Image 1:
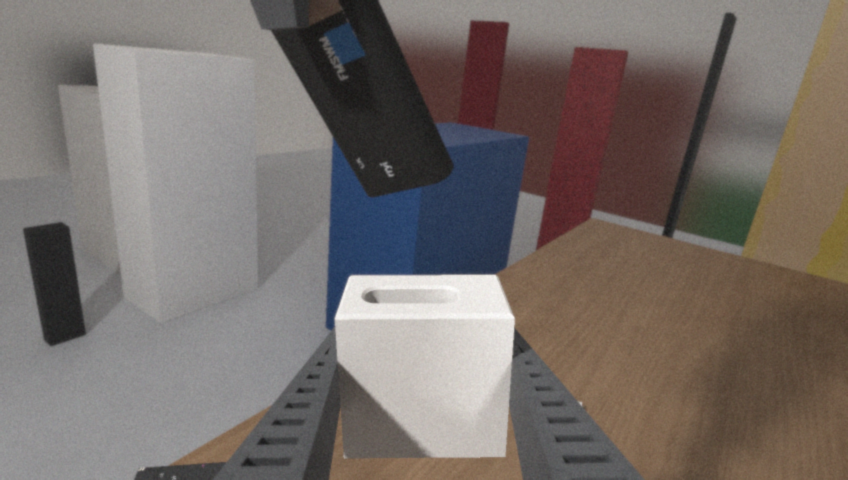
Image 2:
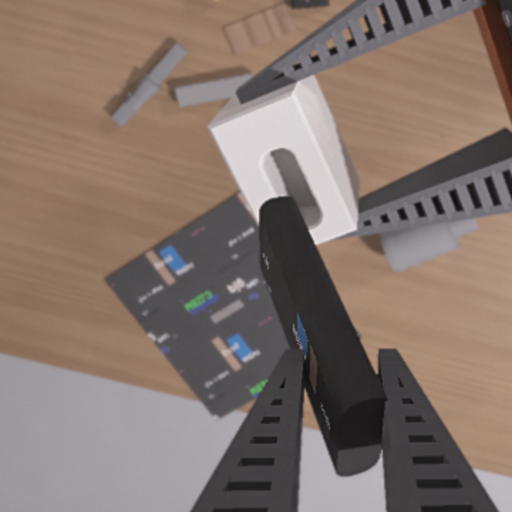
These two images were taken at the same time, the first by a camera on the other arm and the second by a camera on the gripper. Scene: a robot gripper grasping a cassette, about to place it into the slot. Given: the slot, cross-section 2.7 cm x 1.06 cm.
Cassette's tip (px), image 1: (409, 181)
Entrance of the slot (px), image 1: (411, 294)
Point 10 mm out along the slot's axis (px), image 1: (410, 261)
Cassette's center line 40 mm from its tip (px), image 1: (333, 35)
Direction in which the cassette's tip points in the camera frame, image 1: [0.41, 0.76, 0.50]
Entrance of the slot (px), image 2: (291, 190)
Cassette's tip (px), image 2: (277, 235)
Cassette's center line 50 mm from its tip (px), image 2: (340, 387)
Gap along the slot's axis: 33 mm
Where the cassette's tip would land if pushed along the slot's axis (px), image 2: (291, 190)
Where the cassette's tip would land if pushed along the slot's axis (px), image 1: (410, 294)
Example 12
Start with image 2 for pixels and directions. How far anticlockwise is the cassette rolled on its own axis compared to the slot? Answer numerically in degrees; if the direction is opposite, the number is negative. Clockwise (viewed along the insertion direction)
-24
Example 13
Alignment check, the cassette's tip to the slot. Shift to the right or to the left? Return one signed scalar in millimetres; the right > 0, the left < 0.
0
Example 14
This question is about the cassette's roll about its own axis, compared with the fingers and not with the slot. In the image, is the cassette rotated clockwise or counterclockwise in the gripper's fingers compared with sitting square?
clockwise
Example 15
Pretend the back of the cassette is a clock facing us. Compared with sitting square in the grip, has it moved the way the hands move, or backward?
It has moved the way the hands move, 3°.
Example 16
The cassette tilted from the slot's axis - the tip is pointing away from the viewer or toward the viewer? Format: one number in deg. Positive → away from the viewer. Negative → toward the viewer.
-11
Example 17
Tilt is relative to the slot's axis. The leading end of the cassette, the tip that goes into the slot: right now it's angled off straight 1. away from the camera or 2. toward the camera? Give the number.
2
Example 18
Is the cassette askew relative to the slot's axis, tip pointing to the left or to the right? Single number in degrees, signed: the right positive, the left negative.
-26
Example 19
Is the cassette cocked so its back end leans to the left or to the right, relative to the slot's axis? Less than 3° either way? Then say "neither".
Right
